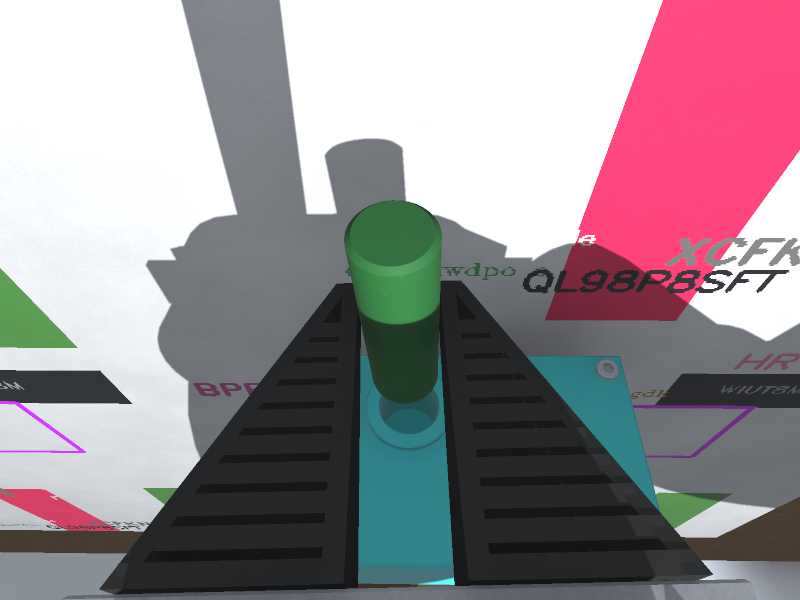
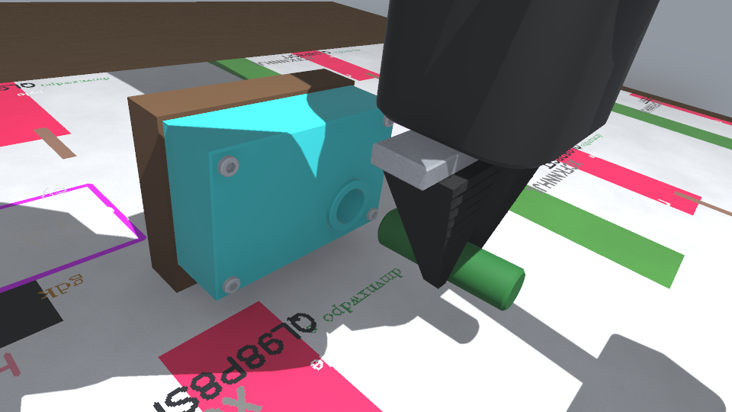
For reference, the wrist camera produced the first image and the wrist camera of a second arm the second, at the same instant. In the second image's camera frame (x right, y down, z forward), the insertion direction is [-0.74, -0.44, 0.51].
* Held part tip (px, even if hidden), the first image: (405, 374)
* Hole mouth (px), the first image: (409, 405)
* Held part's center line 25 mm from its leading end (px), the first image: (400, 324)
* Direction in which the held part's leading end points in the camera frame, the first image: [0.05, 0.55, 0.84]
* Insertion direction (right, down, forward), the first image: [0.01, 0.59, 0.81]
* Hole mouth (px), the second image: (350, 206)
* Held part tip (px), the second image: (388, 225)
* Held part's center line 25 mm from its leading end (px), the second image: (440, 252)
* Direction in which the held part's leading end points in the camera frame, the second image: [-0.76, -0.39, 0.52]
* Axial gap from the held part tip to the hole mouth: 20.3 mm
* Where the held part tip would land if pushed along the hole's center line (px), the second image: (352, 203)
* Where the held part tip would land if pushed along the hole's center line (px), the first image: (405, 408)

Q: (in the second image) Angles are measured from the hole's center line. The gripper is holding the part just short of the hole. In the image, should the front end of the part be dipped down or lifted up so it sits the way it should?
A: up

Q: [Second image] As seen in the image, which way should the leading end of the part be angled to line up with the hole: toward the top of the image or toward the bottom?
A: top

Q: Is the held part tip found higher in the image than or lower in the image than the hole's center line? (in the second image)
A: Higher

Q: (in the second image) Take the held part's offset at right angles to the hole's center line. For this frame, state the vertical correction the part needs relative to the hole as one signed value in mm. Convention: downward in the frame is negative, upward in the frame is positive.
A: -1.4 mm

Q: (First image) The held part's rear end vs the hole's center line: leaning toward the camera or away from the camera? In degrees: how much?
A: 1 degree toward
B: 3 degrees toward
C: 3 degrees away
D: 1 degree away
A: B
